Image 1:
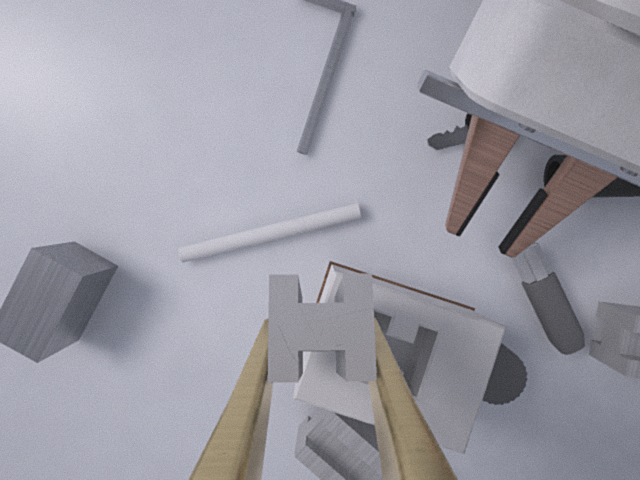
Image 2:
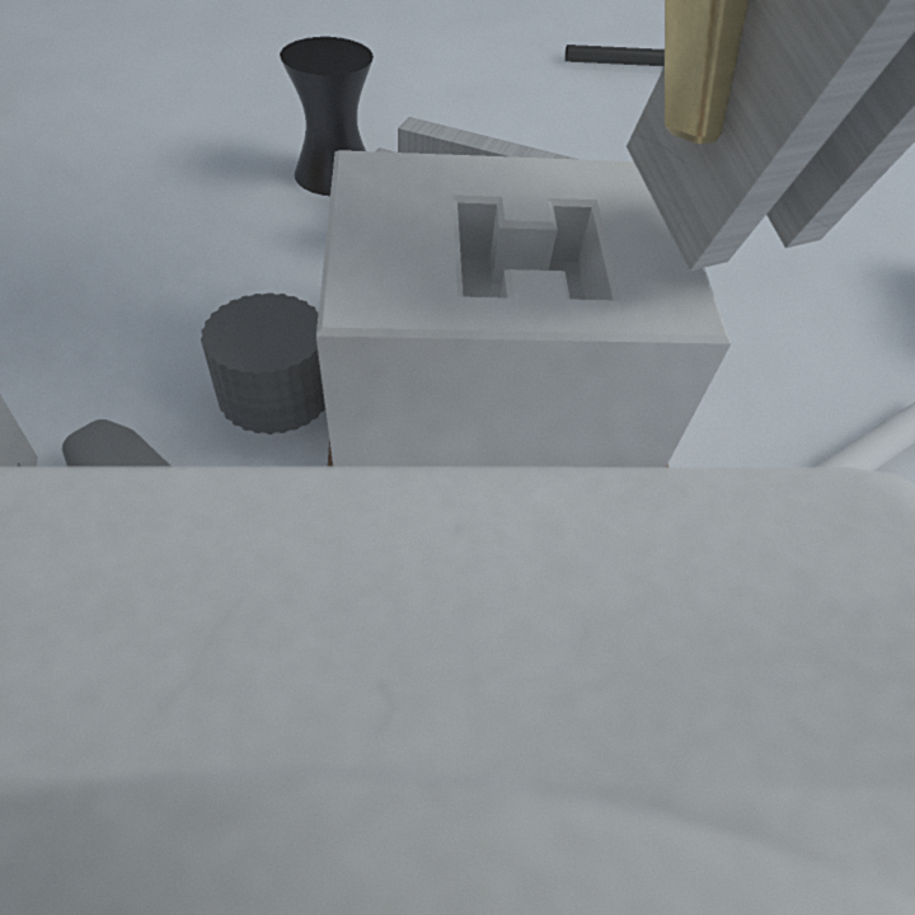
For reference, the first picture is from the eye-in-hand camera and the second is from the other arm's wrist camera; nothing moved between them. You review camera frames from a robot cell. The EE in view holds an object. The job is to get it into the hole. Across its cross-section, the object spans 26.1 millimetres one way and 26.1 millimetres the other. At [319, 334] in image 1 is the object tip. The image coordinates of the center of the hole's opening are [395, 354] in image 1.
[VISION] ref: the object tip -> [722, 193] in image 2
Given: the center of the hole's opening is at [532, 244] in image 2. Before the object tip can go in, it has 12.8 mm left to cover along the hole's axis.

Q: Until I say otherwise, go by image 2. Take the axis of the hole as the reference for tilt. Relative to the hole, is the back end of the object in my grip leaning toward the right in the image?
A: Yes

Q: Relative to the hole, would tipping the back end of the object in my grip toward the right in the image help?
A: No

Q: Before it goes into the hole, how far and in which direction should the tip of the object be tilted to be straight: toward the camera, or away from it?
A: 12° toward the camera

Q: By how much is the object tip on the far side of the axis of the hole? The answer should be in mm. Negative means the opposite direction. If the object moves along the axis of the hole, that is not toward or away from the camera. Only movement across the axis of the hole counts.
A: 9.7

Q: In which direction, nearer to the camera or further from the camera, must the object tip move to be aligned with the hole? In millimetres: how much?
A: nearer, 9.7 mm

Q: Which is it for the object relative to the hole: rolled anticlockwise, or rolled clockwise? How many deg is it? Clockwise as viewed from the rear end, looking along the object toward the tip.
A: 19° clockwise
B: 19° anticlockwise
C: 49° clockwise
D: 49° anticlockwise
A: B

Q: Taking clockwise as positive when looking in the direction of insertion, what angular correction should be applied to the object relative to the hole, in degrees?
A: 19°
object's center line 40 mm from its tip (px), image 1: [320, 328]
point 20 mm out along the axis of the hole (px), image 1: [405, 370]
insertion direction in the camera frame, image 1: [0.00, -0.01, 1.00]
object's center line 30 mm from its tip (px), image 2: [830, 38]
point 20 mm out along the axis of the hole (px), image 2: [550, 143]
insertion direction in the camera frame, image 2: [-0.06, 0.57, 0.82]
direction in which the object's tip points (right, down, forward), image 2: [-0.14, 0.35, 0.93]
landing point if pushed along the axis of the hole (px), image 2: [697, 252]
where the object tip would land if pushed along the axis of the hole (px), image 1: [319, 327]
